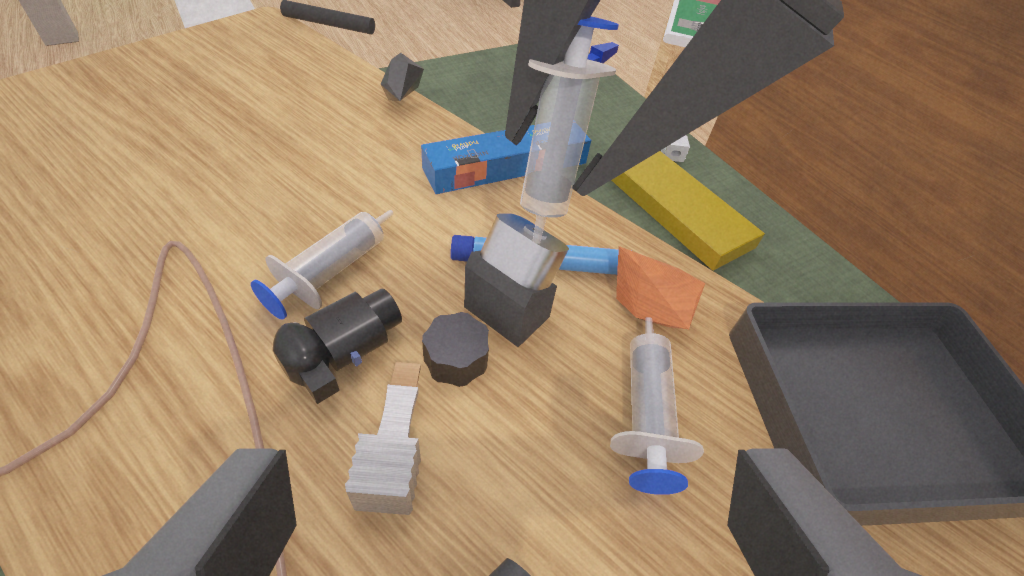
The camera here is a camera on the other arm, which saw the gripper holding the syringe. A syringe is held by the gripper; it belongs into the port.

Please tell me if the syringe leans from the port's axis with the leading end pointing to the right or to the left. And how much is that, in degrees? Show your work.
Leading end at (536,241)
50 mm back along its center line: (561,123)
If it were straight, that would be at (590,129)
The difference has a component of 28.3 px to the left
At about 2.63 px/mm, that's 28.3 / 2.63 = 10.8 mm
Its tail end leans asin(10.8 / 50) = 12° that way, so its leading end points to the right
Final answer: right, 12°
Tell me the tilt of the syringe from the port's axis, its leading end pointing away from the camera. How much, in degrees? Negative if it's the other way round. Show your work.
If it were straight, the syringe would be seen about 74° from end-on
It's seen about 63° from end-on
Its tail end leans 74 - 63 = 11° nearer to the camera, so its leading end points further from the camera
Final answer: +11
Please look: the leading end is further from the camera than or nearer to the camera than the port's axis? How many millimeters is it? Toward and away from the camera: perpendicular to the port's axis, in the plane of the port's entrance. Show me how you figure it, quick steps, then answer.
Leading end at (536,241), port at (536,230)
Gap along the axis ≈ 2.8 mm
Pushed straight in, it lands at (533,247)
Its miss has a component of 16.5 px nearer to the camera
Scale that way ≈ 0.62 px/mm
Offset = 16.5 / 0.62 = 26.6 mm
Final answer: nearer, 26.6 mm
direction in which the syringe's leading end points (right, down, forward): [-0.16, 0.83, 0.53]
